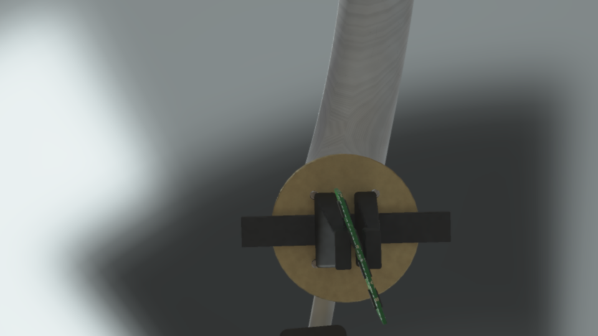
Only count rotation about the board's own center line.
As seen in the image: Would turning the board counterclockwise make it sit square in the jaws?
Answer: No
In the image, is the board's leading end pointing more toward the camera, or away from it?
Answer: Toward
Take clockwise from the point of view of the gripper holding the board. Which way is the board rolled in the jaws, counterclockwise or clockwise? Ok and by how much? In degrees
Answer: Clockwise, 18 degrees
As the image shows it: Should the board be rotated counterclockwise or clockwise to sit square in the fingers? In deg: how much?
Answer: Clockwise, 18 degrees
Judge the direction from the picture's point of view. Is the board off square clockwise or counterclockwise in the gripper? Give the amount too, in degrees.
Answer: Counterclockwise, 18 degrees
